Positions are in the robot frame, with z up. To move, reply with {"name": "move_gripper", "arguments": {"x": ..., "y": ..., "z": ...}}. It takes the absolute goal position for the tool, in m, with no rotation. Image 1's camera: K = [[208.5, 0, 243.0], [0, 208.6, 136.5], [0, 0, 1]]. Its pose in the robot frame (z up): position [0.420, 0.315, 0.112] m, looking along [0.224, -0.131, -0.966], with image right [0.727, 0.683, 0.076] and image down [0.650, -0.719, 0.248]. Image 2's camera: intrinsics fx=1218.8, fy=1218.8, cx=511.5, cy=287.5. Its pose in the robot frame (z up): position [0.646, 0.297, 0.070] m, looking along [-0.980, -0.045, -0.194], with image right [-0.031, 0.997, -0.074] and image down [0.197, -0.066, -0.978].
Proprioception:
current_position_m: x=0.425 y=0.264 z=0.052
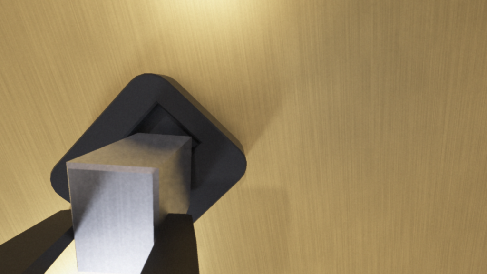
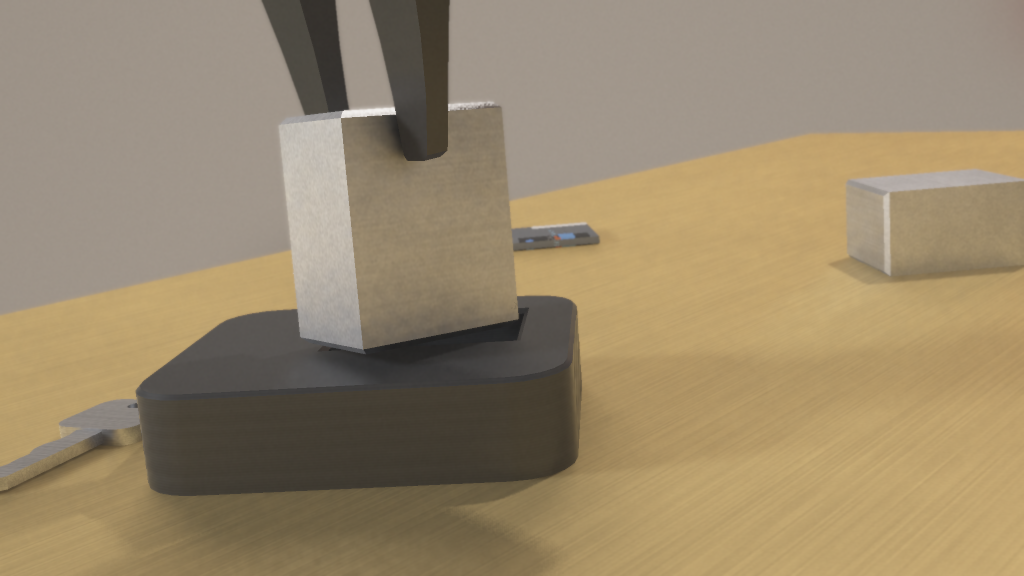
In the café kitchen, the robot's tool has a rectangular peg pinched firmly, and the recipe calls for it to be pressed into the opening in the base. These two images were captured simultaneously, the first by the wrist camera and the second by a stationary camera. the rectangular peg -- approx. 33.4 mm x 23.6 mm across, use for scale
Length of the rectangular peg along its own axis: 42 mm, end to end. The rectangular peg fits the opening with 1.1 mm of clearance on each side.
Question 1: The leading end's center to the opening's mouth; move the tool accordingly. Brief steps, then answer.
Now at x=0.425 y=0.264 z=0.052
Move by x=-0.010 y=0.002 z=-0.001
x: 0.425 - 0.010 = 0.415
y: 0.264 + 0.002 = 0.266
z: 0.052 - 0.001 = 0.051
Answer: {"name": "move_gripper", "arguments": {"x": 0.415, "y": 0.266, "z": 0.051}}
